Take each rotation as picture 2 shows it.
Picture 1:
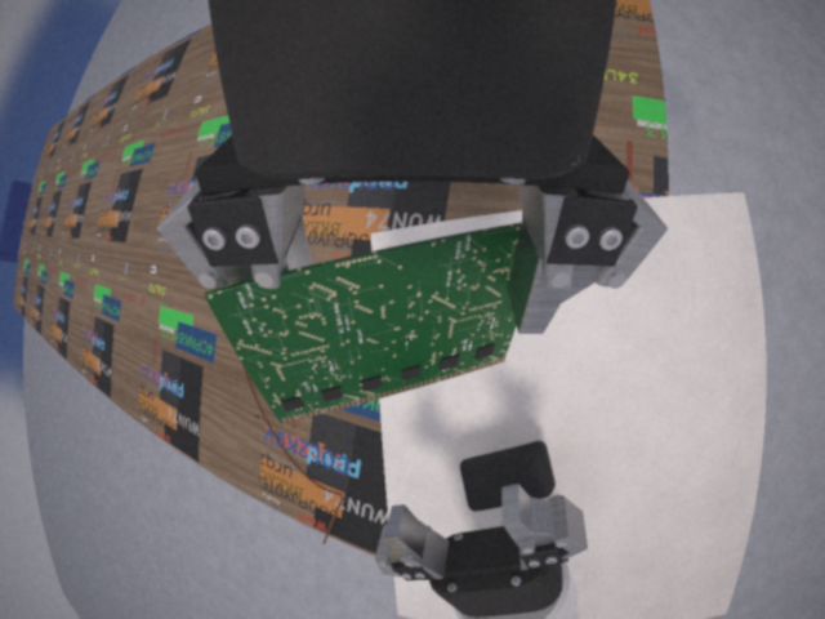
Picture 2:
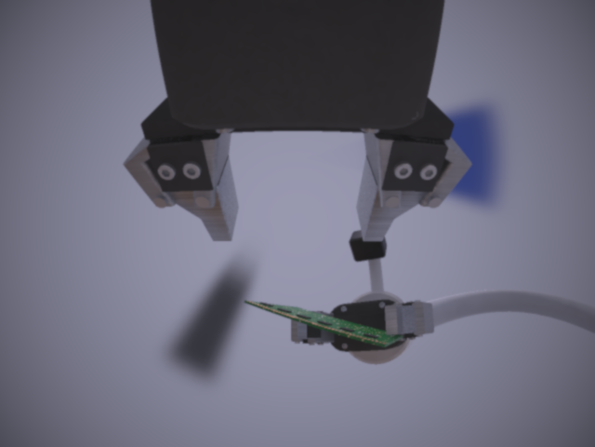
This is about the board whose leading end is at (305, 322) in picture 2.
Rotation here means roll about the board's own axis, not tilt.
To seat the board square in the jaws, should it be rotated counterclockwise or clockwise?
Counterclockwise
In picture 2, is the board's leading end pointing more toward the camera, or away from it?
Toward
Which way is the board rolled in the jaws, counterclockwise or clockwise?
Clockwise
